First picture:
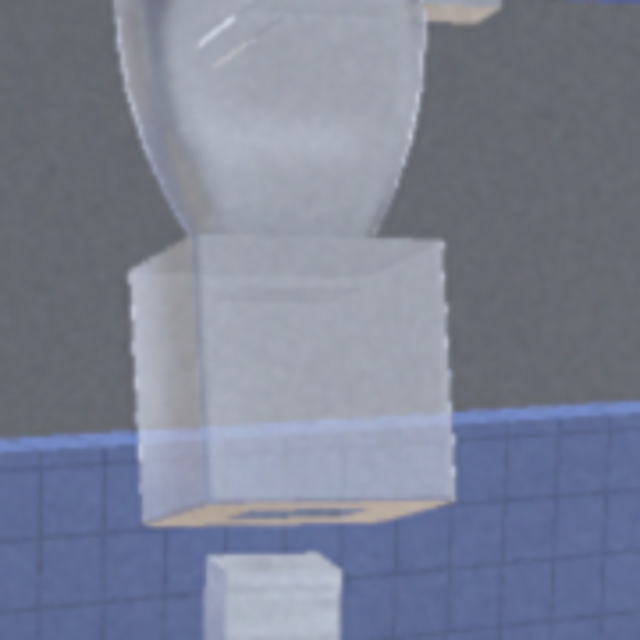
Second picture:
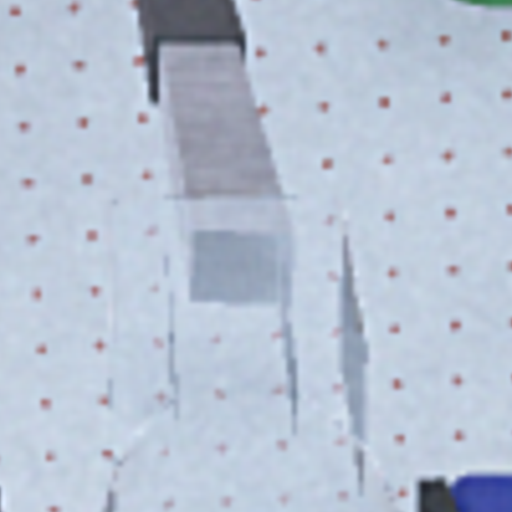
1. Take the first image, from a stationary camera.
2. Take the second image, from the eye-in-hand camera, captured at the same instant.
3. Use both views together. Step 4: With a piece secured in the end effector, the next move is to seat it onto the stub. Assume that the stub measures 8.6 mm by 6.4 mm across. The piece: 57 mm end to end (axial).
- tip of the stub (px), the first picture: (273, 562)
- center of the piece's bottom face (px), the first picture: (297, 513)
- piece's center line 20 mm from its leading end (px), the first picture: (283, 247)
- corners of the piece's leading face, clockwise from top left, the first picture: (138, 526), (206, 504), (461, 500), (381, 522)
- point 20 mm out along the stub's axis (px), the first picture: (279, 294)
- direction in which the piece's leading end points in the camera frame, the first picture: [0.06, 1.00, -0.04]
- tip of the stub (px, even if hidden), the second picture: (242, 267)
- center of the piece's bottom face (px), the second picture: (223, 281)
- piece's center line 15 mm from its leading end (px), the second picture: (234, 390)
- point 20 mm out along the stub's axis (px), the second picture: (260, 351)
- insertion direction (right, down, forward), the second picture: [0.10, -0.24, 0.97]
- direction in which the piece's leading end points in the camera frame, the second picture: [0.09, -0.49, 0.86]
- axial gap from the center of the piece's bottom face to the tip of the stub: 3.7 mm
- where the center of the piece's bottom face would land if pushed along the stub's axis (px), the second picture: (220, 266)
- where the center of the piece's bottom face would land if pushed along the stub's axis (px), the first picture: (296, 562)

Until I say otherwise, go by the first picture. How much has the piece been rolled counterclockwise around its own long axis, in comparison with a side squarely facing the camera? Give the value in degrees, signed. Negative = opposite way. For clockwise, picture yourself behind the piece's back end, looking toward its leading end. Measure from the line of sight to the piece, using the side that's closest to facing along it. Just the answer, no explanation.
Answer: +19

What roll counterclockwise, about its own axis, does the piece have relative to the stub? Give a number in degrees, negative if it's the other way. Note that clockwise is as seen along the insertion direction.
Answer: +4

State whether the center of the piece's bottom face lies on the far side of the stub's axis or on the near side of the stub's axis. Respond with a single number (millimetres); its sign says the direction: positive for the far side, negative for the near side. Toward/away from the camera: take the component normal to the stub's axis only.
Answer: +0.4

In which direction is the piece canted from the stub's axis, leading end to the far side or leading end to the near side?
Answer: near side

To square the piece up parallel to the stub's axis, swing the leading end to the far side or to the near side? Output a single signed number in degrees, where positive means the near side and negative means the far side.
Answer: -15

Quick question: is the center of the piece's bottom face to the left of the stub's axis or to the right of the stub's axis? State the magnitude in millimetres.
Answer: 1.7 mm right
